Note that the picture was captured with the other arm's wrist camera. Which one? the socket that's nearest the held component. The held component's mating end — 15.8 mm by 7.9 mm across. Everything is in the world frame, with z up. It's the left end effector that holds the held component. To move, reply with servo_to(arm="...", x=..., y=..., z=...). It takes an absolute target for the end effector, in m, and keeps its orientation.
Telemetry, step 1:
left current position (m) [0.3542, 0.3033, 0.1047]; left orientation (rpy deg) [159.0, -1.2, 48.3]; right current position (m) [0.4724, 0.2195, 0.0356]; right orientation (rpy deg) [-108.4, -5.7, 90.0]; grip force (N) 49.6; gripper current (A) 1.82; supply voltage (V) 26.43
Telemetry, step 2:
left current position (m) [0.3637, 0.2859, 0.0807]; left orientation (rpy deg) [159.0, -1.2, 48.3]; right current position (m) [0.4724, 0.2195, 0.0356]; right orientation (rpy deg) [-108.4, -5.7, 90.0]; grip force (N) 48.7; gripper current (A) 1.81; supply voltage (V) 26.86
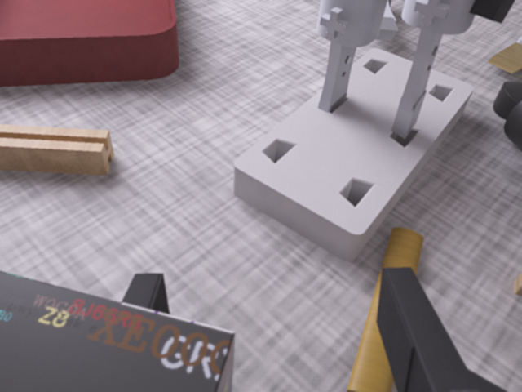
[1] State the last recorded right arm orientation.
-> [-108.4, -5.7, 90.0]
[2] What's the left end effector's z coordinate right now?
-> 0.0807
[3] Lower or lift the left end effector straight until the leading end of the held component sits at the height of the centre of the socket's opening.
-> servo_to(arm="left", x=0.3637, y=0.2859, z=0.0781)
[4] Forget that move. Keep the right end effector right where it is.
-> servo_to(arm="right", x=0.4724, y=0.2195, z=0.0356)
